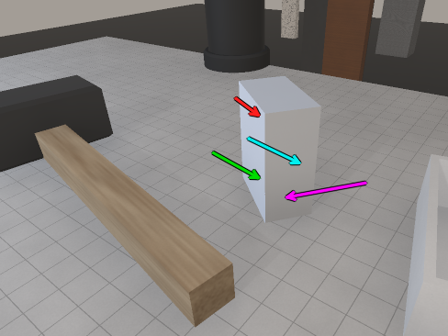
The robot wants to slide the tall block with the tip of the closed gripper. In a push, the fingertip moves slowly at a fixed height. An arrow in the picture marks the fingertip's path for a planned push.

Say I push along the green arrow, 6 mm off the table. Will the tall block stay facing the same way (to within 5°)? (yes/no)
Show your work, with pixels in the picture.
The push goes from [213, 152] to [258, 177].
In the picture, it goes mostly right.
The center of mass is at [275, 147]. Projected to the push's height, it's at [274, 185].
The push's line passes through the center of mass.
Pushing right, through the center of mass, slides it with almost no turn.
Answer: yes
